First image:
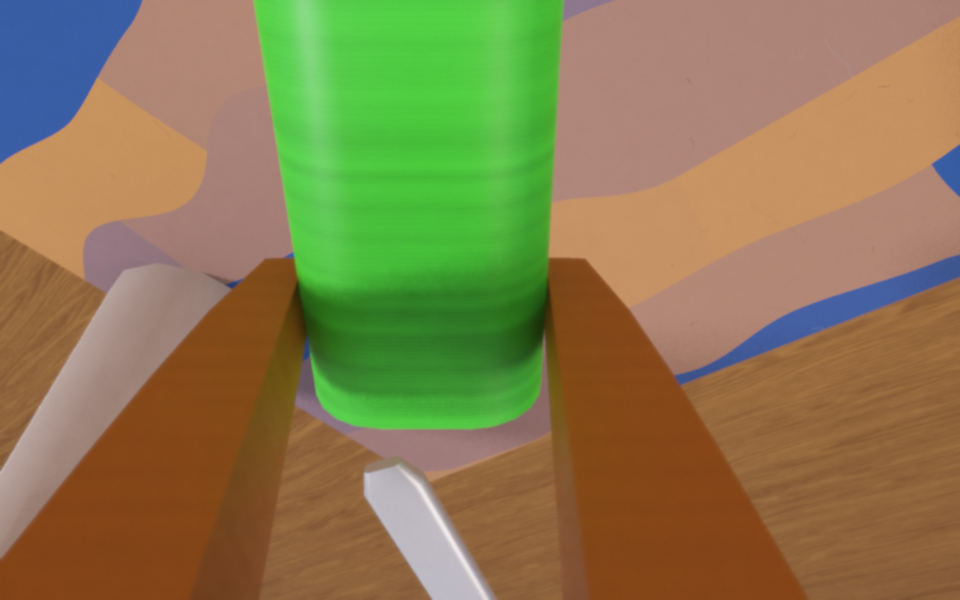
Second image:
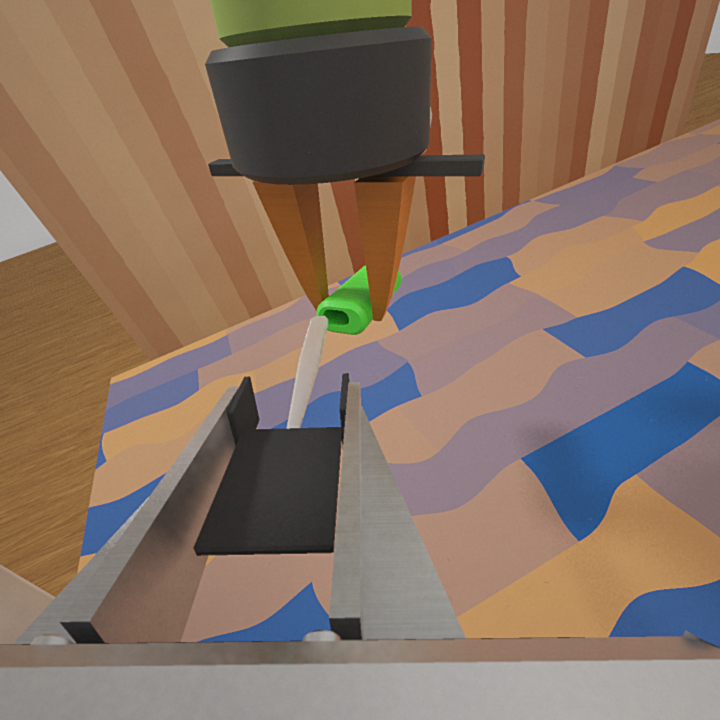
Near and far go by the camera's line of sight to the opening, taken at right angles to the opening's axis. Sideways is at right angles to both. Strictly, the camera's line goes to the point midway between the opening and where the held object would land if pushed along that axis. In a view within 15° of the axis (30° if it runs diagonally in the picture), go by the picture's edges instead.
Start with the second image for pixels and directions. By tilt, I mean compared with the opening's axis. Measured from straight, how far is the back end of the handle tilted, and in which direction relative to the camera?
16°, toward the camera

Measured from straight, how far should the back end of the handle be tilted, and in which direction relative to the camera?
16°, away from the camera

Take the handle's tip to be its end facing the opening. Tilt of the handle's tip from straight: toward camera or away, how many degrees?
Away, 16°

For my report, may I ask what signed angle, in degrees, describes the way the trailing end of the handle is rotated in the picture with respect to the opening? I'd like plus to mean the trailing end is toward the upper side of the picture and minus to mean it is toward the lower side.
-13°

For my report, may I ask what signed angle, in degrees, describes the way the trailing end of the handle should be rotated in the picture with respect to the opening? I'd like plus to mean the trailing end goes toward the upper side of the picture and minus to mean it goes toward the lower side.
+13°

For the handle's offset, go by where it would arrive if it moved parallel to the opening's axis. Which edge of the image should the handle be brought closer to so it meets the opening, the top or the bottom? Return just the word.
bottom

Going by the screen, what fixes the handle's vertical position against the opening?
Bring it lower
